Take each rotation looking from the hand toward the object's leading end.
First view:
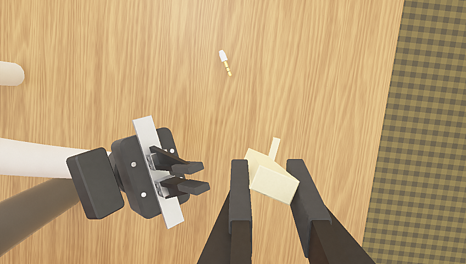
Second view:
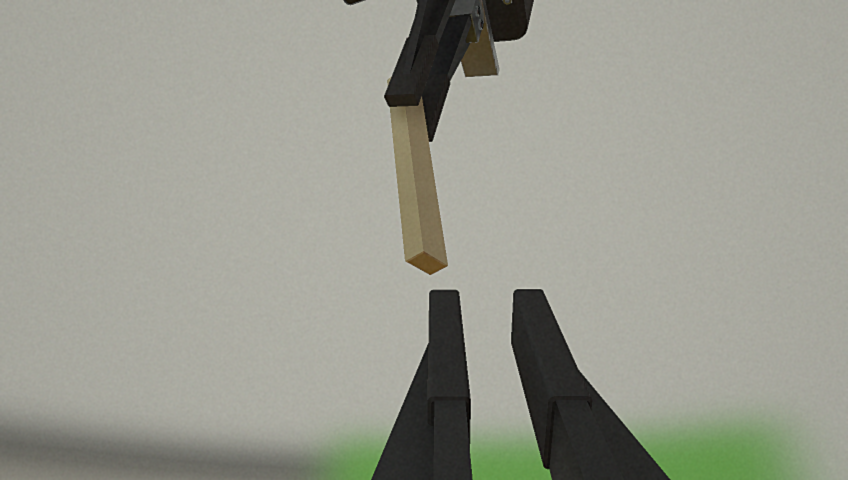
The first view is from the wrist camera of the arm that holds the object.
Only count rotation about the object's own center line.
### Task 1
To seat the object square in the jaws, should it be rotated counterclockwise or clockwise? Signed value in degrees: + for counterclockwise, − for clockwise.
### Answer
23
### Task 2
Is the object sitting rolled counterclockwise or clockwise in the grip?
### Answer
Clockwise
